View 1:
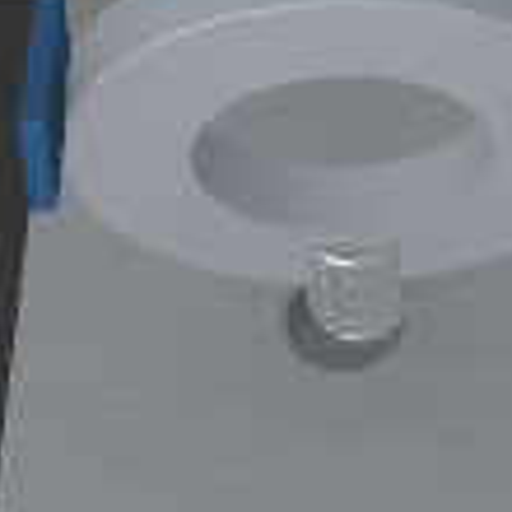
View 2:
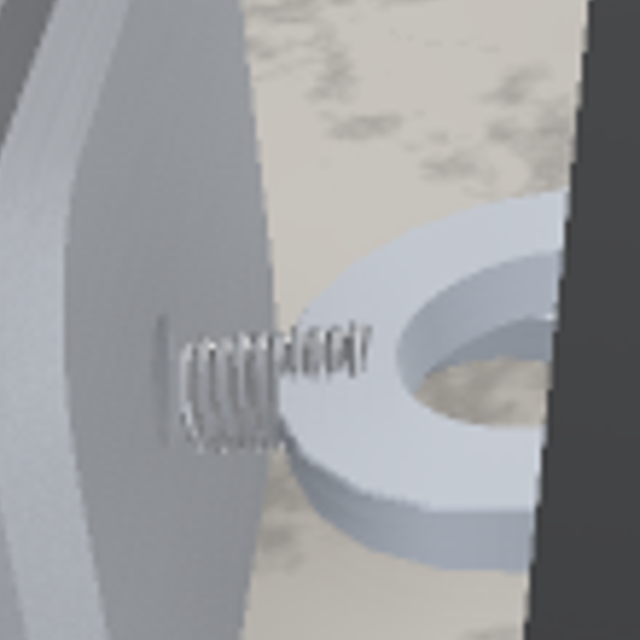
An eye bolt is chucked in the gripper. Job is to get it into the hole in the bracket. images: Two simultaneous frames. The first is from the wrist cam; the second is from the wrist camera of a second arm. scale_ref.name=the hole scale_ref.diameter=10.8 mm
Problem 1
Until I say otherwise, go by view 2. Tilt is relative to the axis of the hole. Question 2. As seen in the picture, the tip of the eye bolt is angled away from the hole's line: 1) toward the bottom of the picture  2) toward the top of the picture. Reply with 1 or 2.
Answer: 1
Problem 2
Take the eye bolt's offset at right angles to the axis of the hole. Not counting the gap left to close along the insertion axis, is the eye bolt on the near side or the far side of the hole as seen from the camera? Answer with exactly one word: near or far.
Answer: near
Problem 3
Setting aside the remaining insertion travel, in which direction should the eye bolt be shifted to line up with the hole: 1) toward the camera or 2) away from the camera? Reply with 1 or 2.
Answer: 2
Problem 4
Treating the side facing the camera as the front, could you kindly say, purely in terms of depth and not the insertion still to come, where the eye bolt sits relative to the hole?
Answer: In front of it
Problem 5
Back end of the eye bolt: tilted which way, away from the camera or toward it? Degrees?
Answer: Toward the camera, 6°
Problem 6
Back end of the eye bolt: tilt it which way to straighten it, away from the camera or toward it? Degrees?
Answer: Away from the camera, 6°
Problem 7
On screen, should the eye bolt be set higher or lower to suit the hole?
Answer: higher
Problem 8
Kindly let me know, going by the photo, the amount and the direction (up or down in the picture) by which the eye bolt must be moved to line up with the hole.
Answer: Up, 1.3 mm
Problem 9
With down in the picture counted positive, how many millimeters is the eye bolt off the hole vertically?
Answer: 1.3 mm
